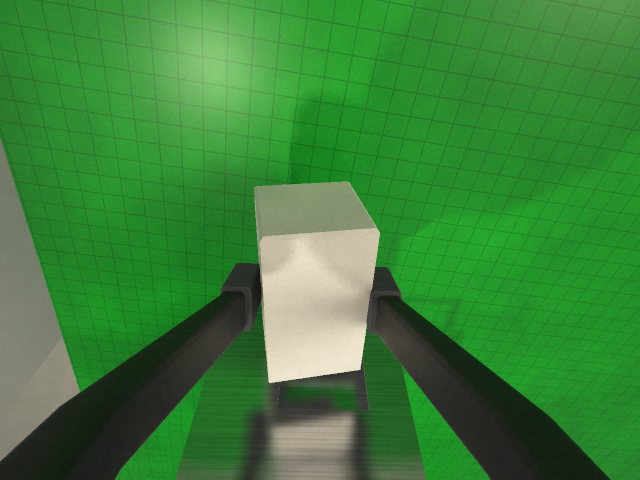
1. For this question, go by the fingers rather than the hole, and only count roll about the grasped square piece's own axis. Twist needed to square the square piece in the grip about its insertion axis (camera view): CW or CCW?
CW
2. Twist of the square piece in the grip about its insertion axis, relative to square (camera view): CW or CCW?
CCW
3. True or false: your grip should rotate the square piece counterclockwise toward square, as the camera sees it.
False
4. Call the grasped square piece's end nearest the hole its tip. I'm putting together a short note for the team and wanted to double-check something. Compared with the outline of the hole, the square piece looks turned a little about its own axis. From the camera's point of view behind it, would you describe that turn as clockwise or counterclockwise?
Counterclockwise
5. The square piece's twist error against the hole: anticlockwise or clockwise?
The twist error is anticlockwise.
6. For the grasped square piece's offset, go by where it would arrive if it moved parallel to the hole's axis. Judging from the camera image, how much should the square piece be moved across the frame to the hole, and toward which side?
7.9 mm toward the right
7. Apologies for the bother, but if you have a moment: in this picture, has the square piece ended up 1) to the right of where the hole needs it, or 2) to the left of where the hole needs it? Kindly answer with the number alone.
2
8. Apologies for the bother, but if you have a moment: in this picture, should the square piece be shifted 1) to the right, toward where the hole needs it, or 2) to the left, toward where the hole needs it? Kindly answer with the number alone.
1
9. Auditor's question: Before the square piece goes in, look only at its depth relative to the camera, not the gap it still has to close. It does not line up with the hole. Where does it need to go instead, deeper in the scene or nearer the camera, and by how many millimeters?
Nearer the camera, 2.6 mm
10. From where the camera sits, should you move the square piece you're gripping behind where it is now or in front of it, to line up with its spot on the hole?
In front
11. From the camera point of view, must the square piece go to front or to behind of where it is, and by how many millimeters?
To front, 2.6 mm
